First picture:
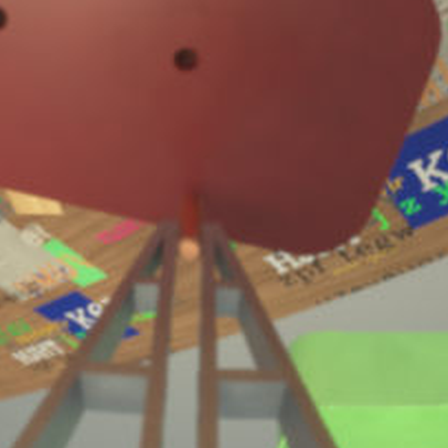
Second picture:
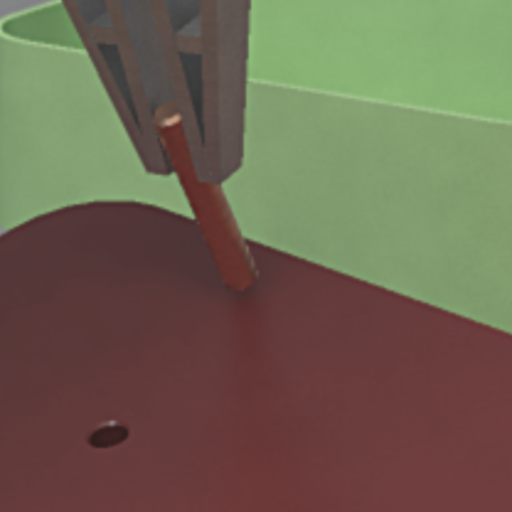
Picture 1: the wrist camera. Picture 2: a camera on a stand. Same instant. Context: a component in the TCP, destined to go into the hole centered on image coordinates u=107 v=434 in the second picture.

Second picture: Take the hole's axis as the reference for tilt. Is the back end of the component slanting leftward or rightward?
It slants leftward.
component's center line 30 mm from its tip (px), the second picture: x=175, y=126

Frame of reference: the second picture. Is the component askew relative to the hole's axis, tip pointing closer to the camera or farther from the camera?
farther
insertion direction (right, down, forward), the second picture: [0.31, 0.80, 0.51]
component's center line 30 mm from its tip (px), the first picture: x=189, y=245
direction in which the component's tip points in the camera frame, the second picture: [0.45, 0.66, 0.60]
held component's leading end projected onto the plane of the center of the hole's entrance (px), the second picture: x=244, y=290
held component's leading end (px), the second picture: x=242, y=280
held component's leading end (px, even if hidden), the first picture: x=191, y=201
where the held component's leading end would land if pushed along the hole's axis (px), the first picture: x=191, y=198

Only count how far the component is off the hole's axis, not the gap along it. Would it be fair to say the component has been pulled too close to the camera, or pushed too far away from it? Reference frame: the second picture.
pushed

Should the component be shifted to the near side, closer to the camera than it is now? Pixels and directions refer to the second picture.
Yes
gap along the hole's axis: 1.7 mm
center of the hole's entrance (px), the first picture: x=186, y=60
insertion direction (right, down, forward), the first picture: [0.03, -0.47, 0.88]

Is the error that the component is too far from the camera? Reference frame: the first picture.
Yes

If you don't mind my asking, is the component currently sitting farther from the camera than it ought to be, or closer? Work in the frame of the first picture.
farther
